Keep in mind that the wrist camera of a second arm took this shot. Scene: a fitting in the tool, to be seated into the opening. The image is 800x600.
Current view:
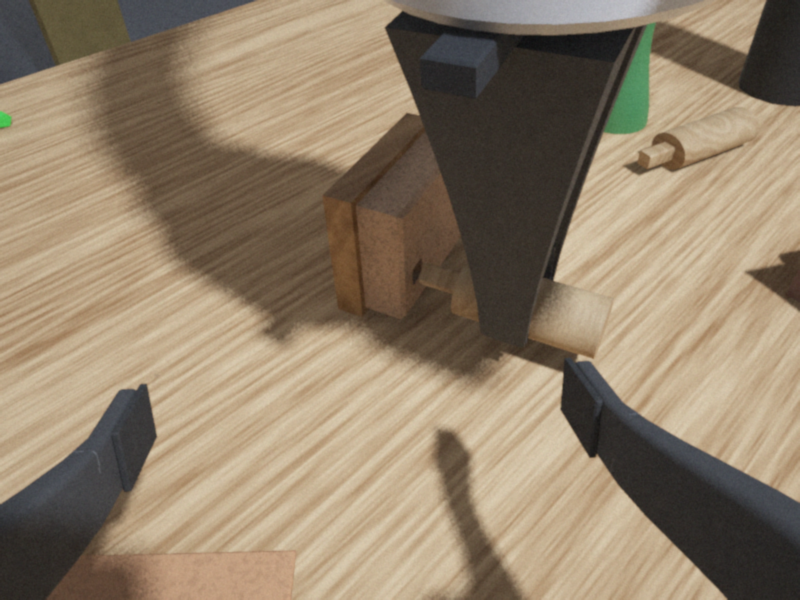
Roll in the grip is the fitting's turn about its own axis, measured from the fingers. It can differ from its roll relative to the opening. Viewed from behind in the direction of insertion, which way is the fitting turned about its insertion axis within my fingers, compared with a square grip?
Anticlockwise
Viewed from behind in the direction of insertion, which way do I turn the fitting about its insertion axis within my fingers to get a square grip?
Clockwise
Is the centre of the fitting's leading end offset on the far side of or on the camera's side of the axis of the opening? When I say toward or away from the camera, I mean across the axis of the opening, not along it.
Camera's side
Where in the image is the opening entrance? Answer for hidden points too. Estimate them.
[417, 271]
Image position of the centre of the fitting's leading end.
[423, 273]
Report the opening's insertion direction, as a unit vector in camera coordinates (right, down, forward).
[-0.89, -0.29, 0.35]
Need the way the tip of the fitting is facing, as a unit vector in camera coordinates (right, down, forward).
[-0.89, -0.29, 0.36]
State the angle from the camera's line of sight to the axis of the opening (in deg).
70°
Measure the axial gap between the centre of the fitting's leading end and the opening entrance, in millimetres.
3 mm
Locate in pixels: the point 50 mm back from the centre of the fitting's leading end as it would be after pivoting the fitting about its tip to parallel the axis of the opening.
[571, 317]
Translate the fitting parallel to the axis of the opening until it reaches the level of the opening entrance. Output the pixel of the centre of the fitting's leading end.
[415, 270]
